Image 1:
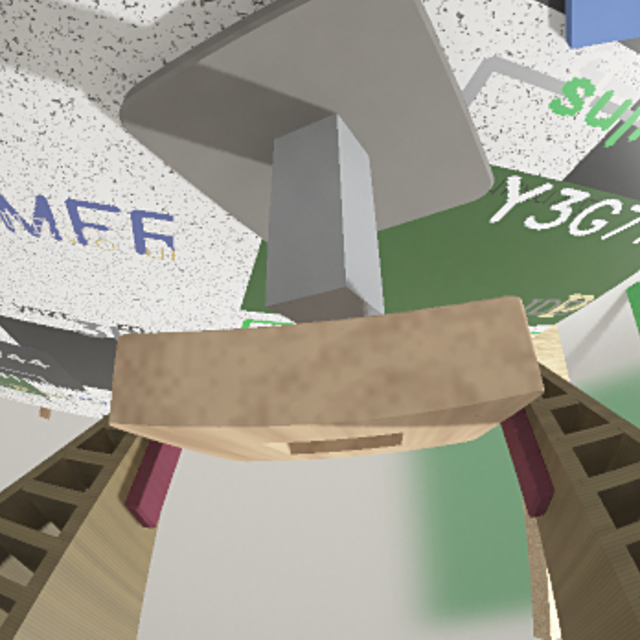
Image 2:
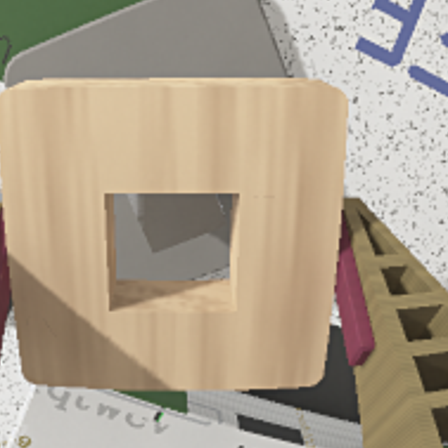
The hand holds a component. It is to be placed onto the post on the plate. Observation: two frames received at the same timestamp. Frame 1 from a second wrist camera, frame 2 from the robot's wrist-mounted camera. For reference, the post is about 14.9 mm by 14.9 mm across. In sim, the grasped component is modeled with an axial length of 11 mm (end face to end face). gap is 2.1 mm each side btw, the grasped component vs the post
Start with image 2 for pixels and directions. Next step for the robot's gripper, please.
Twist the component 22° anticlockwise, as seen from its rear end. Then guide it straight on.
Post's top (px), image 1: (327, 311)
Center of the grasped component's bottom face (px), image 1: (333, 376)
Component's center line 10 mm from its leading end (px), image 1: (338, 438)
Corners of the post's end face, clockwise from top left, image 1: (265, 306), (346, 286), (384, 315), (311, 331)
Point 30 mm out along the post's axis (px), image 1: (334, 493)
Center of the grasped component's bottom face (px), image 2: (172, 228)
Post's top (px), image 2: (175, 204)
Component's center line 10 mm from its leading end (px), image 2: (172, 252)
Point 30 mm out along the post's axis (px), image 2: (181, 272)
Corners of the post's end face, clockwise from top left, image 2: (121, 182), (198, 152), (227, 225), (153, 253)
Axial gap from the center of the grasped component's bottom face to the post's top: 11.4 mm
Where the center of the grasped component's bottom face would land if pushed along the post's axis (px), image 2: (171, 207)
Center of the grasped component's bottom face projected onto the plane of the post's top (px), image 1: (331, 310)
